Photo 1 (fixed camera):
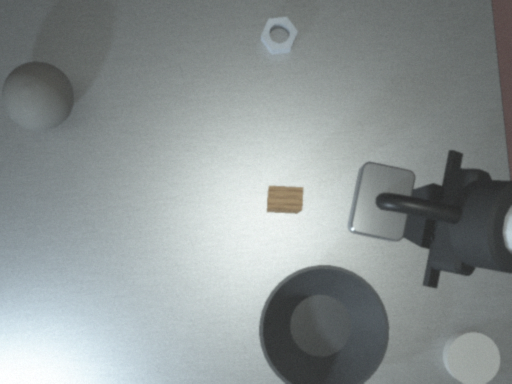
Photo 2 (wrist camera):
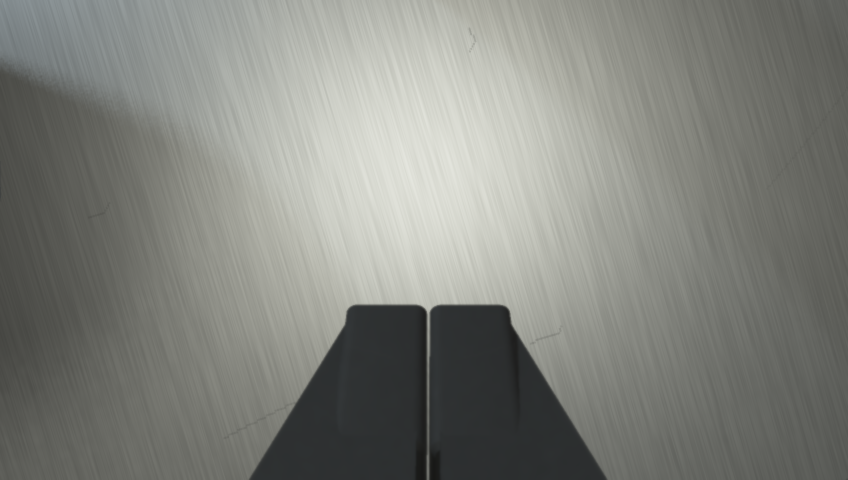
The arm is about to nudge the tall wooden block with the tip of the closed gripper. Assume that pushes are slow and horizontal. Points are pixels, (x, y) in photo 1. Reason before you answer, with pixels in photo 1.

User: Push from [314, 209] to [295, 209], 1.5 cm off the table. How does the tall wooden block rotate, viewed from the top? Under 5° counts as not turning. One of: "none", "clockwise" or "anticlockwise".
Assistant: Center of mass: [283, 200]
Looking along the push, its line passes 0.7 cm left of the center of mass.
Pushing on the left turns it clockwise.
Answer: clockwise
